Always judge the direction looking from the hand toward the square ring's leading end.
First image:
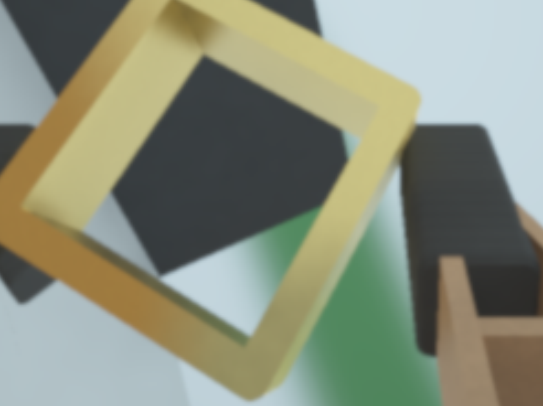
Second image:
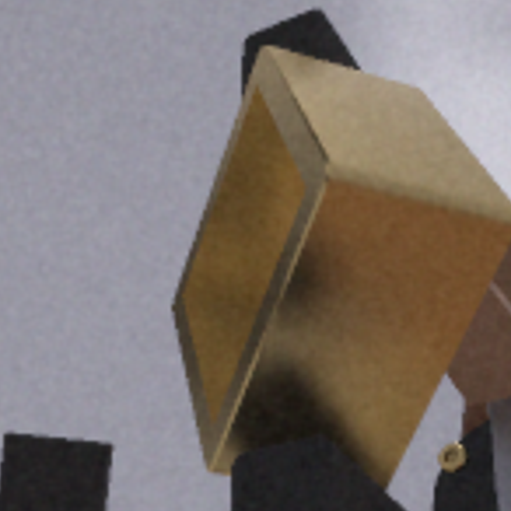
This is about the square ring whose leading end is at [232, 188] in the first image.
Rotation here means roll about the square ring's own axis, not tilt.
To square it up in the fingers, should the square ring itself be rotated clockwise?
No

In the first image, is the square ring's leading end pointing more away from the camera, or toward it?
Away
